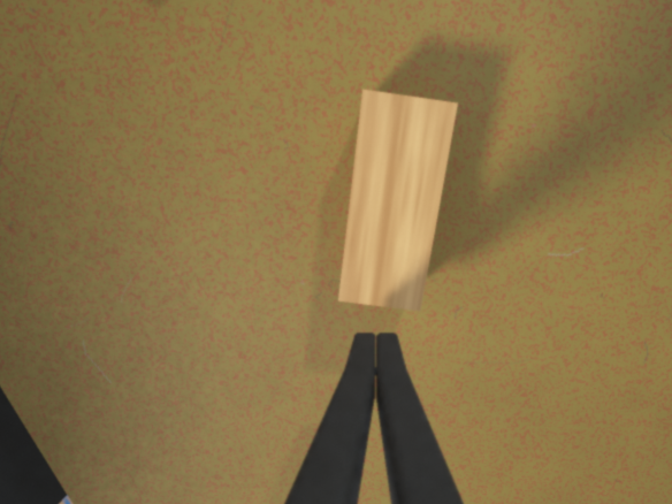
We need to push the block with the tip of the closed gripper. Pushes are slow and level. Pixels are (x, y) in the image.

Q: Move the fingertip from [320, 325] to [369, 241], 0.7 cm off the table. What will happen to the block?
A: It slides along with almost no turn.
